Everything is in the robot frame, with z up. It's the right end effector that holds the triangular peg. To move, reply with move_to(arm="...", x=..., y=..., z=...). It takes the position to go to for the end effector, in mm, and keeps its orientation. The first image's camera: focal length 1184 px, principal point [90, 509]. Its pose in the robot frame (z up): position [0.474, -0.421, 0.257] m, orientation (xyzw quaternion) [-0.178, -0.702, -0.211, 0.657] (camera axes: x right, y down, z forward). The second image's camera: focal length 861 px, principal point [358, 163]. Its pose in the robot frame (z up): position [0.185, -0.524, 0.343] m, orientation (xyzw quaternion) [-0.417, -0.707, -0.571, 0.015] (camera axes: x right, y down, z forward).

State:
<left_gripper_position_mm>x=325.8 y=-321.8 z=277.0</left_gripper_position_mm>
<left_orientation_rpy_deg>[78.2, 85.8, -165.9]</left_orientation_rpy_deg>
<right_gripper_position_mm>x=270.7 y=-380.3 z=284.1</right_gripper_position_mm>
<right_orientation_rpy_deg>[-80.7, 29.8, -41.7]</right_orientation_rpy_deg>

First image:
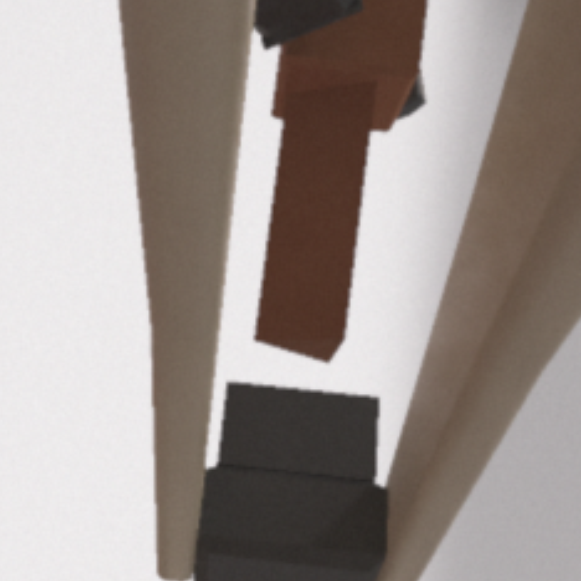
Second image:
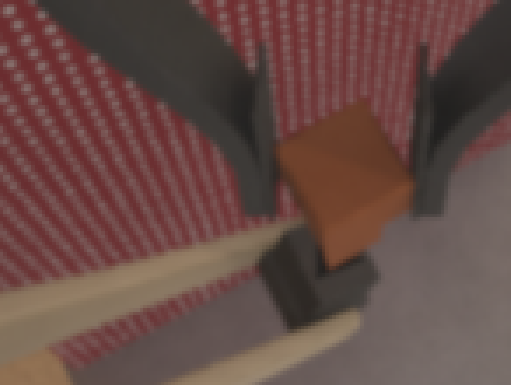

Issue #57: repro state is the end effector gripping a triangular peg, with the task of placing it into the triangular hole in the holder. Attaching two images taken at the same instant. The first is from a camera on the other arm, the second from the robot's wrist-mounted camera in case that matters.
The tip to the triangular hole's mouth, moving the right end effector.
move_to(arm="right", x=281.6, y=-372.5, z=282.0)
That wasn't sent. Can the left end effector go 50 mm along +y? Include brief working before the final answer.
Now at x=325.8 y=-321.8 z=277.0
Move by x=0.0 y=50.0 z=0.0
x: 325.8 + 0.0 = 325.8
y: -321.8 + 50.0 = -271.8
z: 277.0 + 0.0 = 277.0
=> move_to(arm="left", x=325.8, y=-271.8, z=277.0)
